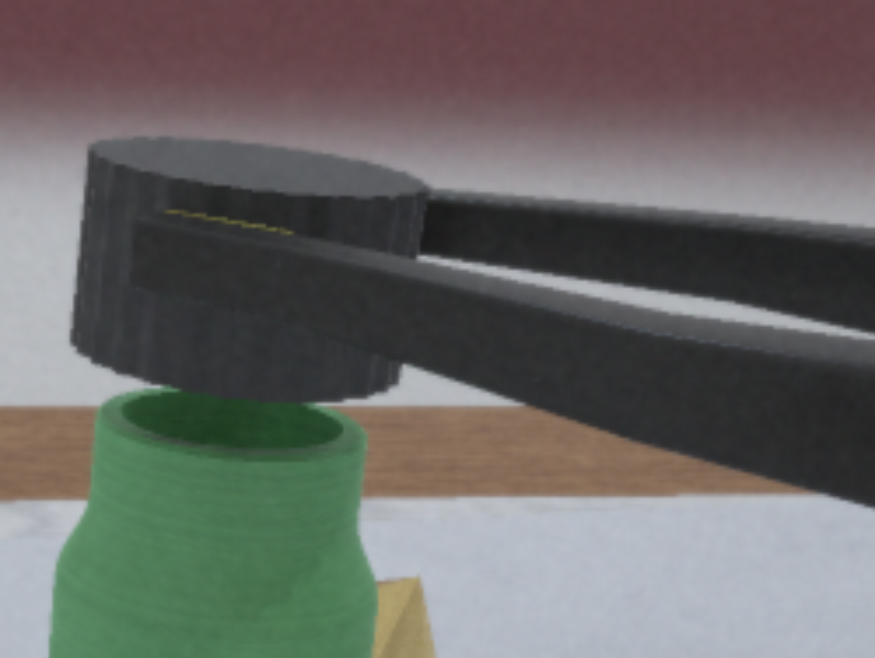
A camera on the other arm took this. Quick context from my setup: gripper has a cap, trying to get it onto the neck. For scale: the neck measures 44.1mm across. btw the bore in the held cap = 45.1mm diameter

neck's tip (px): (231, 418)
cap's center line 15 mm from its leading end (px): (246, 260)
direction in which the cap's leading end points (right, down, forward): [-0.11, 0.95, 0.28]
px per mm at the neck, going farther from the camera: 1.5
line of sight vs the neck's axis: 75.9°
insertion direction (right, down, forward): [-0.08, 0.96, 0.25]
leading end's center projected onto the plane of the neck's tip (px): (227, 436)
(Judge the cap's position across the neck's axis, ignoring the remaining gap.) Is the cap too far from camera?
No
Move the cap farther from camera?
Yes
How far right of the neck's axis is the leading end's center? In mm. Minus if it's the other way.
-0.5
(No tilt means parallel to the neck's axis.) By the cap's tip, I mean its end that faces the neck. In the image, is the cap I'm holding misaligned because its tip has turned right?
No
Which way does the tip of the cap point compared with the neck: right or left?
Left
